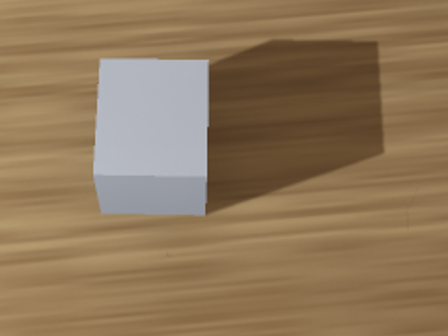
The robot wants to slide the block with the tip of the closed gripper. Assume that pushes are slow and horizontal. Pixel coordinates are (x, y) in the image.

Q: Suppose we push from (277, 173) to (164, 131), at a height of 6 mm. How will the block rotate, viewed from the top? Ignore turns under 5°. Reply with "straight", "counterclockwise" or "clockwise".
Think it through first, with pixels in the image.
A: In the image, it goes mostly left.
The center of mass is at (153, 138). Projected to the push's height, it's at (154, 152).
The push's line passes above the center of mass.
Pushing left, above the center of mass, turns it counterclockwise.
Answer: counterclockwise
